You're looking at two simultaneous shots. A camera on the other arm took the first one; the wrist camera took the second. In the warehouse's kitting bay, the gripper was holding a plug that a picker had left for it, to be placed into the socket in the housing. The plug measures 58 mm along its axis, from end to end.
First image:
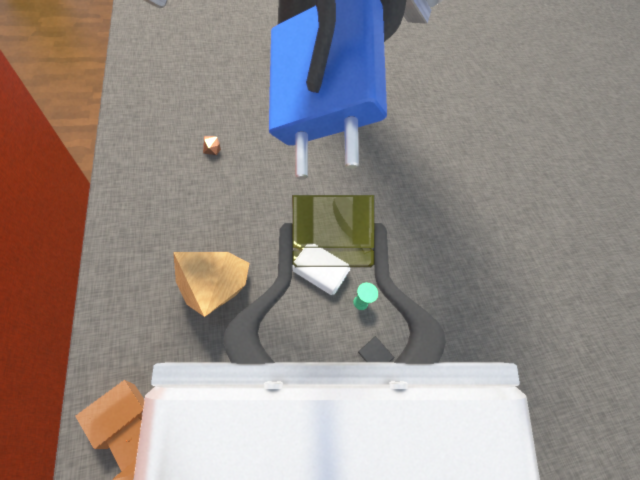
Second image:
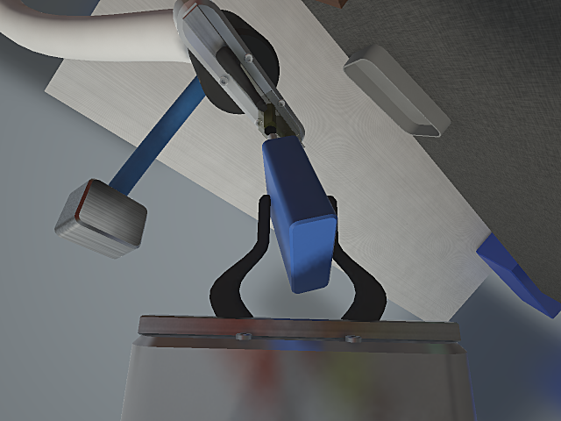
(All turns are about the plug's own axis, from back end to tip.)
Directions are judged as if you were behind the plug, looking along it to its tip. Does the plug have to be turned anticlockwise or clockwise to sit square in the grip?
Clockwise
